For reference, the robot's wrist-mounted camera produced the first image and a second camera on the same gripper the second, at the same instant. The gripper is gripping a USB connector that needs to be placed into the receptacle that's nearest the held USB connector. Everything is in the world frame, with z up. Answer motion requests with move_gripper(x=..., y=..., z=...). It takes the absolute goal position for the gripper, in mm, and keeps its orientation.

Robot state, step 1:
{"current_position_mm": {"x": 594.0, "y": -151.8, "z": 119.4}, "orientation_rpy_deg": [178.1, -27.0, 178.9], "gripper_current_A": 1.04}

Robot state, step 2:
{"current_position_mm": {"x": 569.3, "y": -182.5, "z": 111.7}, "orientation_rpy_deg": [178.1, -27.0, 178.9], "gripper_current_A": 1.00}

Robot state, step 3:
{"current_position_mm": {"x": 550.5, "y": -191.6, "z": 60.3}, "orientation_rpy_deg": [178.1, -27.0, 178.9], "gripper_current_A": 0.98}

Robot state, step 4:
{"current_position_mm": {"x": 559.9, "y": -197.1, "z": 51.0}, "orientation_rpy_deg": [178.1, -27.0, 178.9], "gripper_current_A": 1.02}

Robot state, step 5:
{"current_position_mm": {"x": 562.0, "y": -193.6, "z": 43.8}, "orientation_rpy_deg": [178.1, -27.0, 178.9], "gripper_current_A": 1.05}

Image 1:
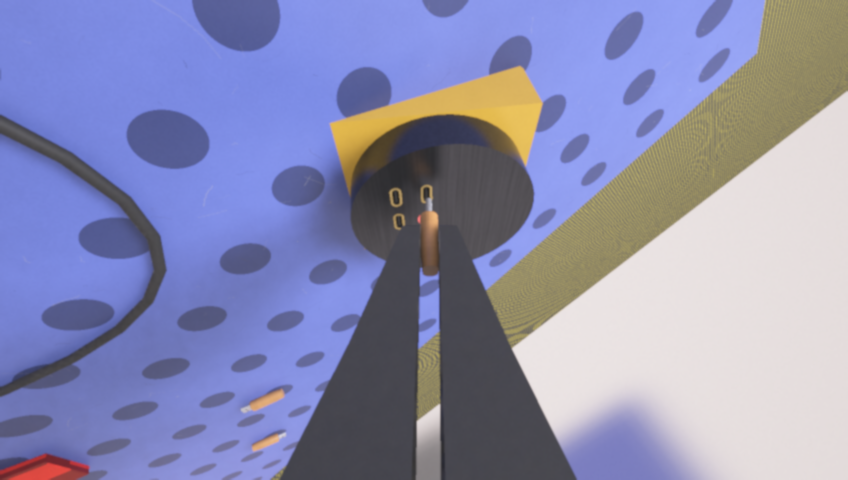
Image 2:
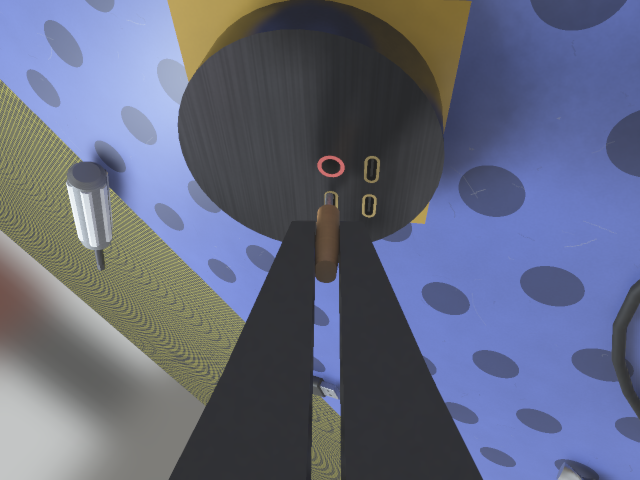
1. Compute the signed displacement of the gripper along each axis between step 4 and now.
{"x": 2.1, "y": 3.5, "z": -7.2}

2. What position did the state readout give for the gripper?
{"x": 562.0, "y": -193.6, "z": 43.8}

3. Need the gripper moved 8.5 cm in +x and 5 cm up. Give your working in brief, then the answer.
Now at {"x": 562.0, "y": -193.6, "z": 43.8}
Move by {"x": 85.0, "y": 0.0, "z": 50.0}
x: 562.0 + 85.0 = 647.0
y: -193.6 + 0.0 = -193.6
z: 43.8 + 50.0 = 93.8
=> move_gripper(x=647.0, y=-193.6, z=93.8)
